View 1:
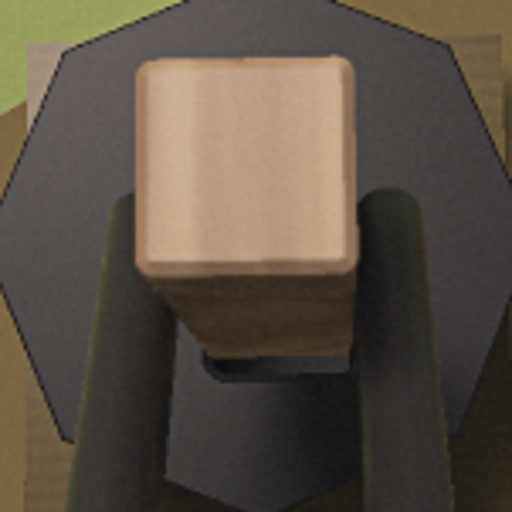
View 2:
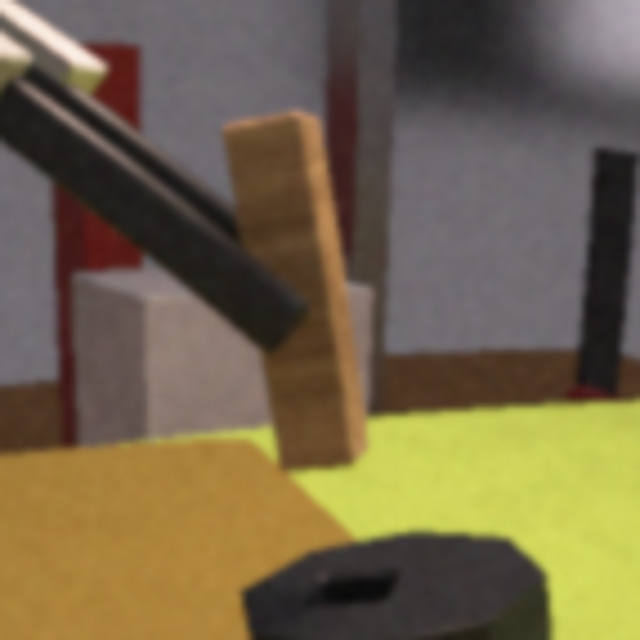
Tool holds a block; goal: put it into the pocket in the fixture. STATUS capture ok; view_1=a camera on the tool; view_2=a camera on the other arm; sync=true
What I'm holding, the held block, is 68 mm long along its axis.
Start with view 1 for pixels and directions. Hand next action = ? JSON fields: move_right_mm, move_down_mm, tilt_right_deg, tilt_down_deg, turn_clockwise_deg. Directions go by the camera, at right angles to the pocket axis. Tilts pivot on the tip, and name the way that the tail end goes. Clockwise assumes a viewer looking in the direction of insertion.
{"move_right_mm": 0.1, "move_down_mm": -0.6, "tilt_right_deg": 1, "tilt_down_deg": 2, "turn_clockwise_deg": 0}
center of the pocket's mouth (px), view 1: (282, 301)
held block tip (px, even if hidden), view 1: (277, 284)
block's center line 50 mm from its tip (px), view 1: (256, 206)
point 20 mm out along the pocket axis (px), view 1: (279, 285)
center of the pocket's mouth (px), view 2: (350, 587)
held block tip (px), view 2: (325, 461)
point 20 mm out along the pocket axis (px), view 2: (335, 495)
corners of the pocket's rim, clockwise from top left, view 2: (321, 575), (398, 570), (383, 601), (300, 606)
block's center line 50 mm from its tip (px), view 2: (286, 212)
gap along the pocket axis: 27 mm
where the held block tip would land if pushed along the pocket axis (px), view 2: (348, 587)
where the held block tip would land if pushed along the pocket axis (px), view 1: (281, 306)
